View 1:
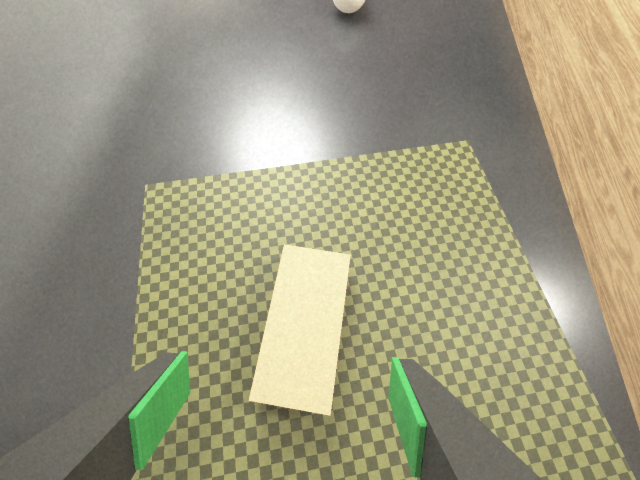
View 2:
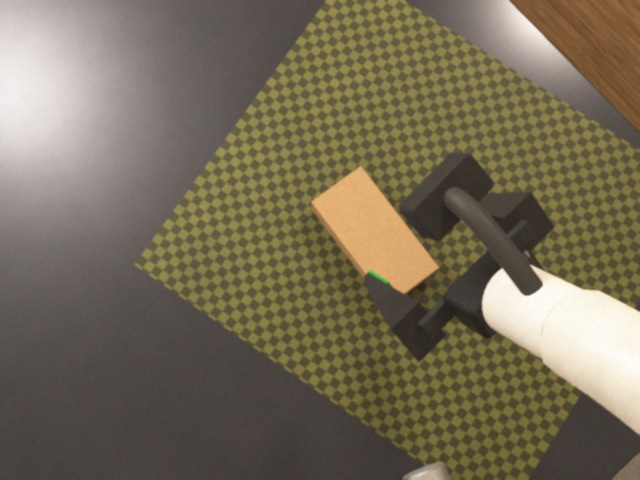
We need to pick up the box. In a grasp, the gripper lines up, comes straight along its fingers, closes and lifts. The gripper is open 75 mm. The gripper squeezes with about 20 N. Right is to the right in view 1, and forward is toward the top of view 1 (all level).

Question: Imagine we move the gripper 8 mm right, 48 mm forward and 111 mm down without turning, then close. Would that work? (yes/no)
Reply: yes

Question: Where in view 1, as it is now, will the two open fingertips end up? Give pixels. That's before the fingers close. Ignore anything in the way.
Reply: (266, 302) and (360, 304)
